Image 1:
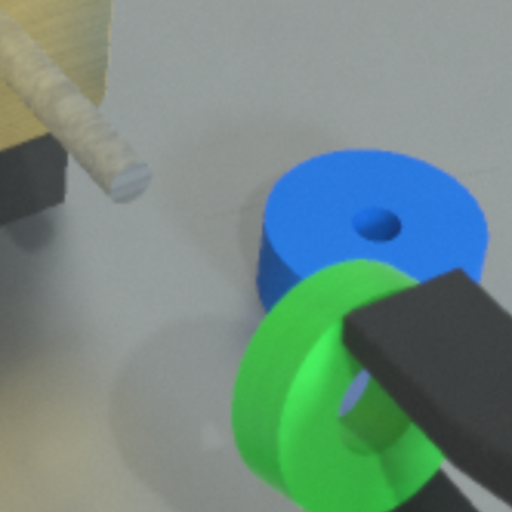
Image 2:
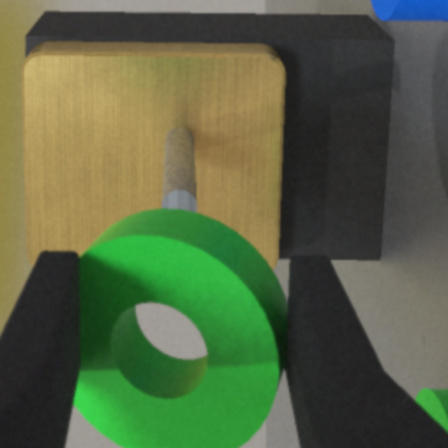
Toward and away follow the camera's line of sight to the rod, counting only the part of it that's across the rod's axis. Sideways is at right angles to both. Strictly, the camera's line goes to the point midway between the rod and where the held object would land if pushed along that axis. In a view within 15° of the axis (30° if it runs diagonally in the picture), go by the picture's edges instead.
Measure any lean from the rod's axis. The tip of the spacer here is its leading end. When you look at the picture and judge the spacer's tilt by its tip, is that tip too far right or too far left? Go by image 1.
The tip is too far left.
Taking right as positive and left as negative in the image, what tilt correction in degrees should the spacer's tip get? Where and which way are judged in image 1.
11°
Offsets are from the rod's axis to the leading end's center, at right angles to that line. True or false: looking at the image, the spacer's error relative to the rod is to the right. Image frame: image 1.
True
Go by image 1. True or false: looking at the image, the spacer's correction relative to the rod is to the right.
False
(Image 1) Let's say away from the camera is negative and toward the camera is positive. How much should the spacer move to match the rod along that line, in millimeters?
+2 mm
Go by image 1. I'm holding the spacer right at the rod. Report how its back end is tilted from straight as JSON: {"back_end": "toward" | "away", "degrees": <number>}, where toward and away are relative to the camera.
{"back_end": "toward", "degrees": 13}
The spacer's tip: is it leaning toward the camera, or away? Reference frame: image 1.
away
